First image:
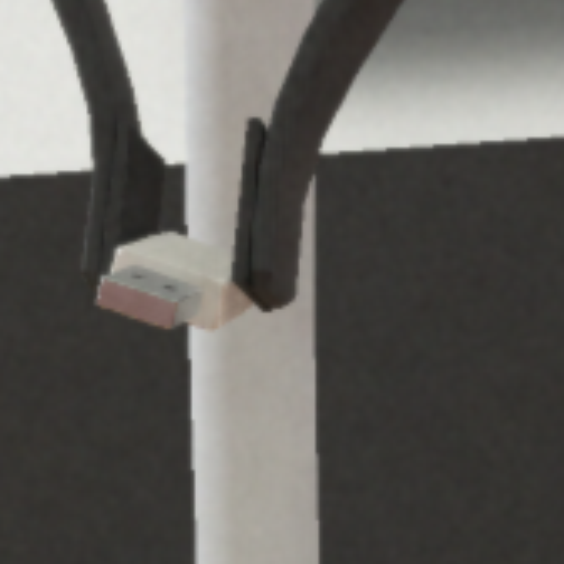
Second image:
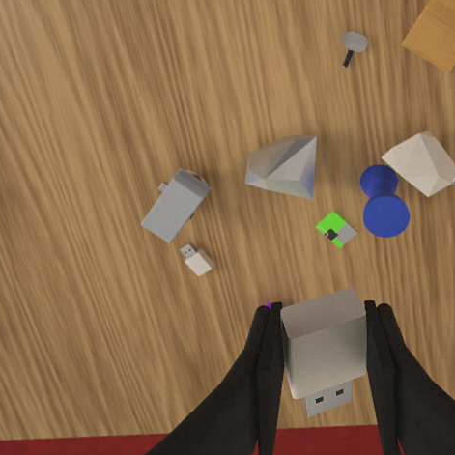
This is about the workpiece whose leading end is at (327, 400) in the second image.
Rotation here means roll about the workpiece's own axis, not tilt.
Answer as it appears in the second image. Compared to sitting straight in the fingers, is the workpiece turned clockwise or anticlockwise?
anticlockwise

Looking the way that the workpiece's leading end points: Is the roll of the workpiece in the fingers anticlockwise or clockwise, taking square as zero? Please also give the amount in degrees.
anticlockwise, 18°

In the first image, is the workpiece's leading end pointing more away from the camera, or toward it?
toward

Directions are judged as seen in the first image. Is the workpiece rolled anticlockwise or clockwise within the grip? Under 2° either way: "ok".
clockwise
